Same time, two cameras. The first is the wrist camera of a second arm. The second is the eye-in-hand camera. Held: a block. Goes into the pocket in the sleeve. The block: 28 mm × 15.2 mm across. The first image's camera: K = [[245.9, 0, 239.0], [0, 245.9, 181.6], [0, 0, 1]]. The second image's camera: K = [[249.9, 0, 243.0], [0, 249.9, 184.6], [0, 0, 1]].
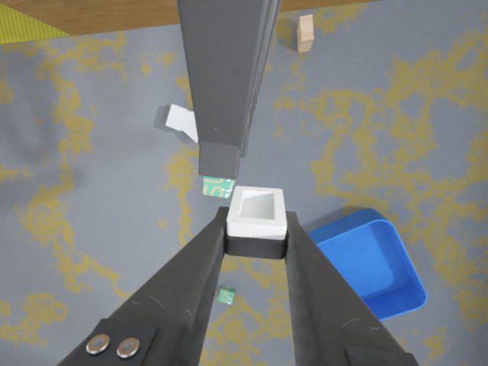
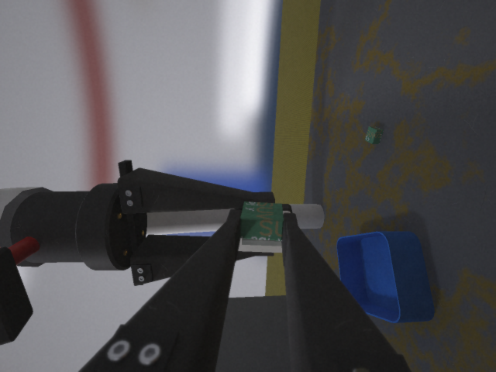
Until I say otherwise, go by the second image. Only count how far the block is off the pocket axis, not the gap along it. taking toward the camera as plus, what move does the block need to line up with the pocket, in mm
-24.0 mm
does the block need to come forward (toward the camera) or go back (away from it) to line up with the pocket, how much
back, 24.0 mm
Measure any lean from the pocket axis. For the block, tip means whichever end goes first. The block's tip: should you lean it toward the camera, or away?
away
